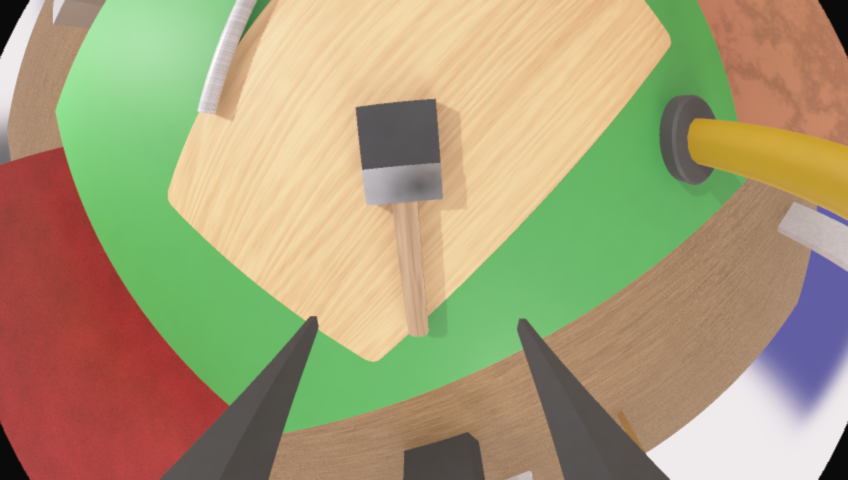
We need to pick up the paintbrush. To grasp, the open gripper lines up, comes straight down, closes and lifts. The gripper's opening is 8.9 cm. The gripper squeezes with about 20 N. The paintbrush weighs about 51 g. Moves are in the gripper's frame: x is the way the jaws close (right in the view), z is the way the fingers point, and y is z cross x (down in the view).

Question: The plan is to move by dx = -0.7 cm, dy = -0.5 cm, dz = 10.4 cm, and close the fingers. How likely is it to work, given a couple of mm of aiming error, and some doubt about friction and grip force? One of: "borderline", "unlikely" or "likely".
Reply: borderline

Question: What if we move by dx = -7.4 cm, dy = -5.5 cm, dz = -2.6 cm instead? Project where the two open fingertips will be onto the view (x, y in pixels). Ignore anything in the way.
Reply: [130, 221] and [312, 217]

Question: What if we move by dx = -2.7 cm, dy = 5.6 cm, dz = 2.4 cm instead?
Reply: [305, 364] and [446, 372]

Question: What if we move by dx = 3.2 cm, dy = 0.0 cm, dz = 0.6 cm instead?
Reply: [389, 316] and [572, 311]

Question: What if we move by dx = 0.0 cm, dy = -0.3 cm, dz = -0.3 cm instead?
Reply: [314, 319] and [520, 322]
